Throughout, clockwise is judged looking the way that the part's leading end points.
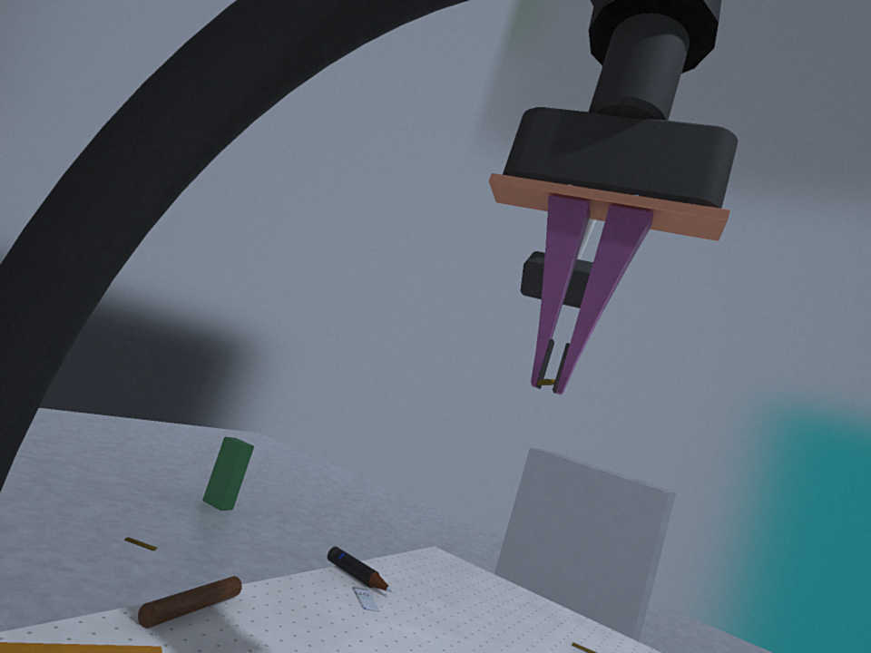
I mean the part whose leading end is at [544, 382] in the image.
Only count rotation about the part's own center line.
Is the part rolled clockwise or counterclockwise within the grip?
clockwise
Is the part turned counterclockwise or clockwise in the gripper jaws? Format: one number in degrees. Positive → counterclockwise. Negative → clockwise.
-27
